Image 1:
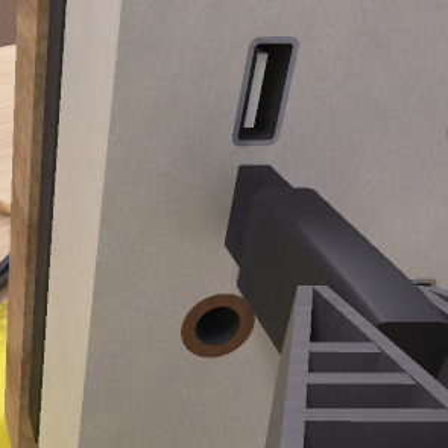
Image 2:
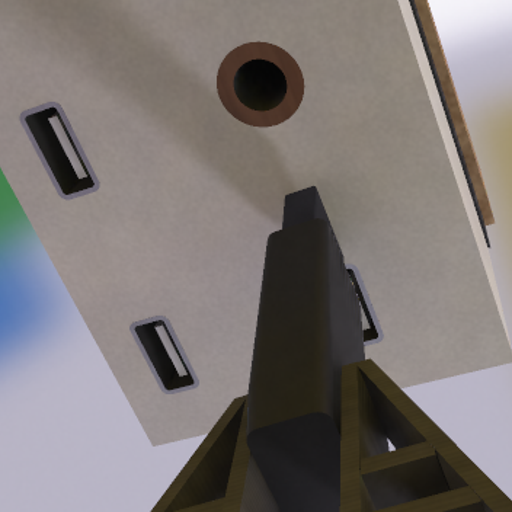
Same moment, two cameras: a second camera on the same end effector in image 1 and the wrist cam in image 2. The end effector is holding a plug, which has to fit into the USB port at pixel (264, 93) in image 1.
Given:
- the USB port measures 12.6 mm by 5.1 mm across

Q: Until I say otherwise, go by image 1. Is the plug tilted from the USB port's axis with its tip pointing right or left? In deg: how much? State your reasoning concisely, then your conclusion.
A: Tip at (246, 206)
20 mm back along its center line: (295, 266)
If it were straight, that would be at (308, 270)
The difference has a component of 13.5 px left
At about 8.13 px/mm, that's 13.5 / 8.13 = 1.7 mm
Its rear end leans asin(1.7 / 20) = 5° that way, so its tip points right
Answer: 5 degrees right

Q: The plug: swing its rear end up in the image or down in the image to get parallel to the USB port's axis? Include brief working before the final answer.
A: Tip at (246, 206)
20 mm back along its center line: (295, 266)
If it were straight, that would be at (308, 270)
The difference has a component of 4.5 px up in the image
At about 7.78 px/mm, that's 4.5 / 7.78 = 0.6 mm
Its rear end leans asin(0.6 / 20) = 2° that way, so its tip points down in the image
Answer: Down

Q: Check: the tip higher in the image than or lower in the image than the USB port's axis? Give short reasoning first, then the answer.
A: Tip at (246, 206), USB port at (264, 93)
Gap along the axis ≈ 2.1 mm
Pushed straight in, it lands at (241, 200)
Its miss has a component of 109.4 px down in the image
Scale that way ≈ 7.29 px/mm
Offset = 109.4 / 7.29 = 15.0 mm
Answer: Lower

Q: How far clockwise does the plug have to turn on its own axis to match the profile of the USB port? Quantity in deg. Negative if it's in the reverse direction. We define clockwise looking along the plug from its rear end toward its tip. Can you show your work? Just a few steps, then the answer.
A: Across its tip, its midline runs from (230, 206) to (262, 206)
Matched to the USB port, that would run from (230, 206) to (262, 206)
So it's rolled about 0°
Answer: 0
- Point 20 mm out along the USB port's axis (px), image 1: (334, 141)
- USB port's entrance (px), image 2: (349, 307)
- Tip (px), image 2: (314, 226)
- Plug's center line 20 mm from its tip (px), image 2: (314, 307)
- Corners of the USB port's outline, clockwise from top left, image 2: (318, 276), (352, 267), (379, 337), (347, 345)
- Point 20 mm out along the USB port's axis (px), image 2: (341, 397)
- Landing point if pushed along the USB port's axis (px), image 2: (316, 220)

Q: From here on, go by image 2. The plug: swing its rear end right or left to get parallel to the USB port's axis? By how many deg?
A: 5 degrees left

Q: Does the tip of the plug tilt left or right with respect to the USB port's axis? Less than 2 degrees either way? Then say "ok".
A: Left

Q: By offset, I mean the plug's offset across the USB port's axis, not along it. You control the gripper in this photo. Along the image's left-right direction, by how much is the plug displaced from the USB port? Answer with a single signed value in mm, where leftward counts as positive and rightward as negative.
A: +6.5 mm

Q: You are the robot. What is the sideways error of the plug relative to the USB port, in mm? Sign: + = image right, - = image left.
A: -6.5 mm

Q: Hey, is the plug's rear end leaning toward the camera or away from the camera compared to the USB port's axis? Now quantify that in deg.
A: 1 degree toward

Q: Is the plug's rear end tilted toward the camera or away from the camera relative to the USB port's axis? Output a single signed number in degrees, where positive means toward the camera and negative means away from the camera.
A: 1
